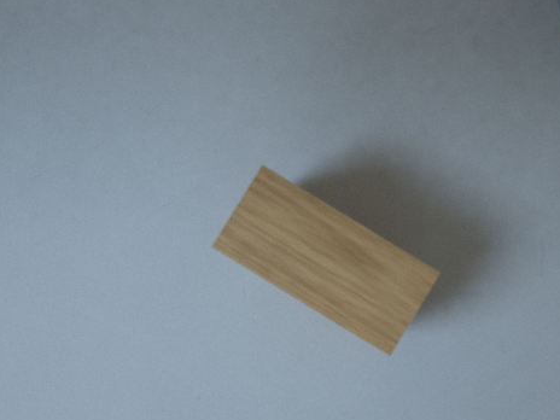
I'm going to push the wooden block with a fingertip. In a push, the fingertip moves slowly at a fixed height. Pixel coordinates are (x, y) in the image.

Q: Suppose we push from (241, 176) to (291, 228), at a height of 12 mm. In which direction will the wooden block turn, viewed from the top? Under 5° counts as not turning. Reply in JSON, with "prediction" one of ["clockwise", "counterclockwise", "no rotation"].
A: {"prediction": "no rotation"}
